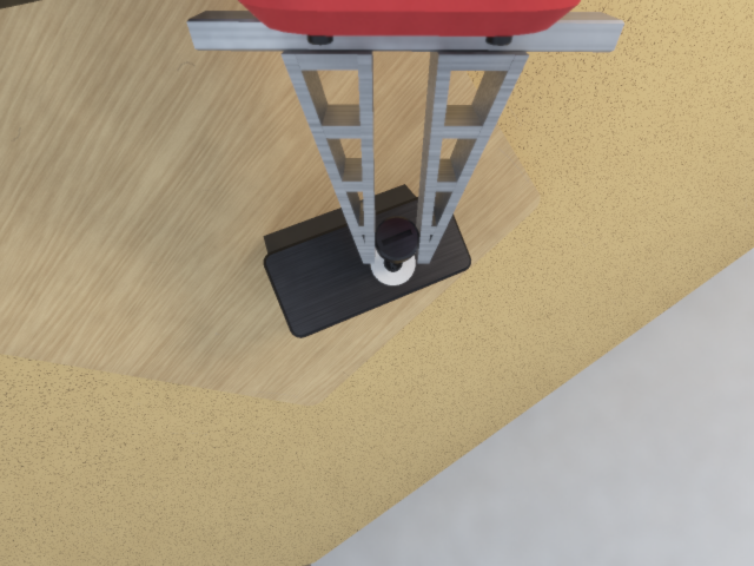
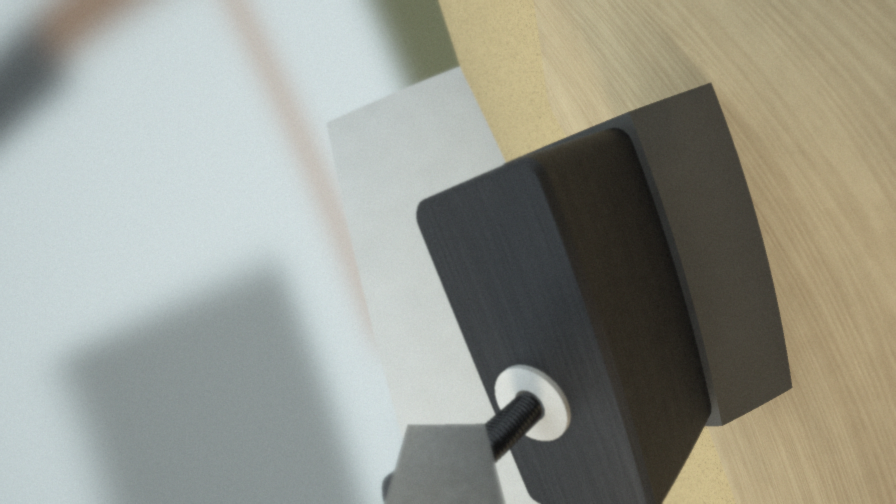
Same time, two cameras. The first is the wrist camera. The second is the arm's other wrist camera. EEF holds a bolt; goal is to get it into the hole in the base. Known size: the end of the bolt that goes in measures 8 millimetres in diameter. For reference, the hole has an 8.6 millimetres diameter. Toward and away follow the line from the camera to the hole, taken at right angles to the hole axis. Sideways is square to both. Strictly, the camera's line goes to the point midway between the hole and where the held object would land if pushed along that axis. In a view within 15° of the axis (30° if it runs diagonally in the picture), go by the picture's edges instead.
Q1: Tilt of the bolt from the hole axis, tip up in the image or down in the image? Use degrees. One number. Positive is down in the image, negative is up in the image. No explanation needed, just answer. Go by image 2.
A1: 0
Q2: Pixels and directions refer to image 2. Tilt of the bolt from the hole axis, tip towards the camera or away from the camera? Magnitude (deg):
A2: 10° away
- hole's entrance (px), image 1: (393, 262)
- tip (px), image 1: (393, 262)
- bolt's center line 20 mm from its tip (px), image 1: (395, 252)
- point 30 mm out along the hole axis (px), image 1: (406, 254)
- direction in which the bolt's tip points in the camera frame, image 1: [0.01, 0.14, 0.99]
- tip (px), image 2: (528, 407)
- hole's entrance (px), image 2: (529, 405)
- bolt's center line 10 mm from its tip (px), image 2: (506, 428)
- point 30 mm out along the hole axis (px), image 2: (441, 484)
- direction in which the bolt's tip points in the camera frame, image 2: [0.61, -0.21, 0.77]
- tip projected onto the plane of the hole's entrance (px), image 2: (530, 406)
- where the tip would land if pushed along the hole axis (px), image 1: (393, 262)
